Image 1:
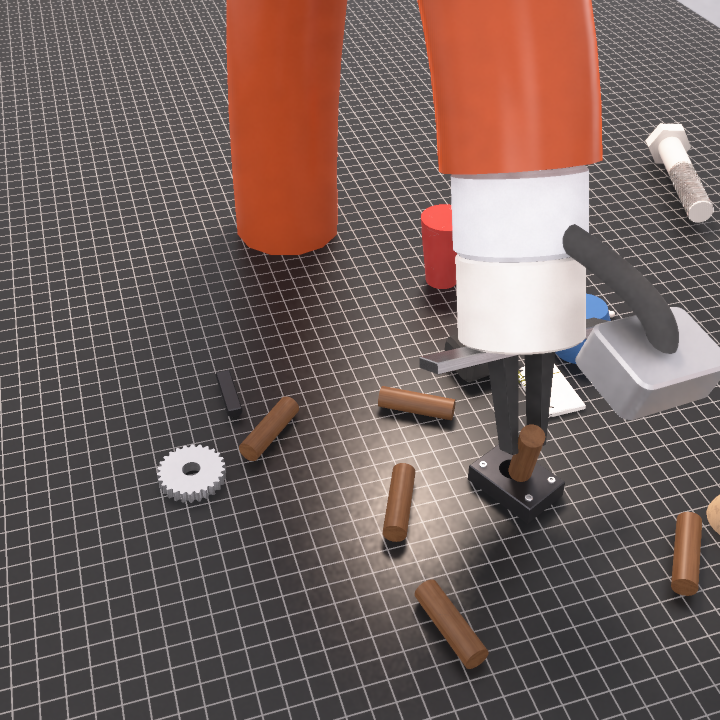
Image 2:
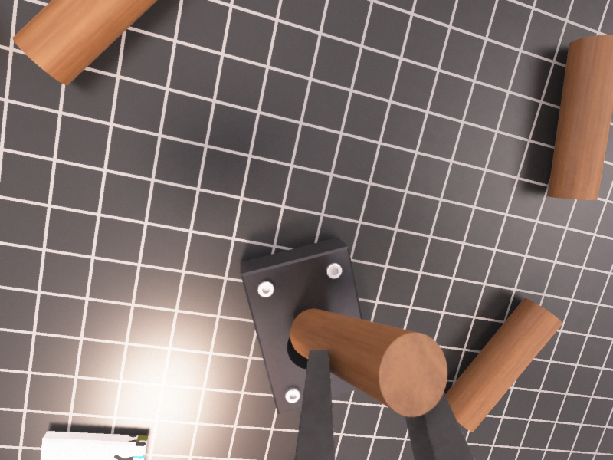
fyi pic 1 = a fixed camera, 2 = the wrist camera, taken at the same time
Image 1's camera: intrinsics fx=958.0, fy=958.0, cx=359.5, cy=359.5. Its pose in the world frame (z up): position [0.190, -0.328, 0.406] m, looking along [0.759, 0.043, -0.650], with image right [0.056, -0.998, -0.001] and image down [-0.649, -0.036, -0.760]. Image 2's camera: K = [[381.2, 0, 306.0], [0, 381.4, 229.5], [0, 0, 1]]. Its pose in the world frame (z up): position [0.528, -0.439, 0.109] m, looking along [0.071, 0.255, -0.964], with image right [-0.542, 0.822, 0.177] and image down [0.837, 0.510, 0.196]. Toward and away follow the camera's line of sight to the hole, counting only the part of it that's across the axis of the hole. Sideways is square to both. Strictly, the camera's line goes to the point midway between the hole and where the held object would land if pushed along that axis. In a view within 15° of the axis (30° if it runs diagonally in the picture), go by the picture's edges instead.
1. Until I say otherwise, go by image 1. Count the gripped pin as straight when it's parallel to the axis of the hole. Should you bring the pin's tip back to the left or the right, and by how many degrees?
The right, 4°
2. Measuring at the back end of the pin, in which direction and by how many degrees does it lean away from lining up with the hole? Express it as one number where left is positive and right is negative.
-4°
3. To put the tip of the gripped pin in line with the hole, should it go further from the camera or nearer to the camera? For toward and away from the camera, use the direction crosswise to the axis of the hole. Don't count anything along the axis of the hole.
further
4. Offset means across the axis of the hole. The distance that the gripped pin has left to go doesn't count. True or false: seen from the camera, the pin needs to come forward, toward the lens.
False
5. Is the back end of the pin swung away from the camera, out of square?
No
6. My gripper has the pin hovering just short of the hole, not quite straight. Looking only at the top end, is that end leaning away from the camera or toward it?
Toward the camera.
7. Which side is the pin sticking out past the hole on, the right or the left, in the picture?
right
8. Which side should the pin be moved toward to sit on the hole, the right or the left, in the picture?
left
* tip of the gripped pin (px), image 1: (520, 470)
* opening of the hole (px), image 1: (512, 469)
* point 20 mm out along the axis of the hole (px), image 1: (516, 444)
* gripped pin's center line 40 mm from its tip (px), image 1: (530, 440)
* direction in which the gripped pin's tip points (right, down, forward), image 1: [0.01, 0.49, 0.87]
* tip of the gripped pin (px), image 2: (312, 332)
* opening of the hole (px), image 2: (313, 345)
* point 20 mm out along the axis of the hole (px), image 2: (330, 387)
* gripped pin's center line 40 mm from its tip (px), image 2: (395, 366)
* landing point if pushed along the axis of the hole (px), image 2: (310, 327)
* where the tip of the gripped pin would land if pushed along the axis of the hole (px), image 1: (519, 474)
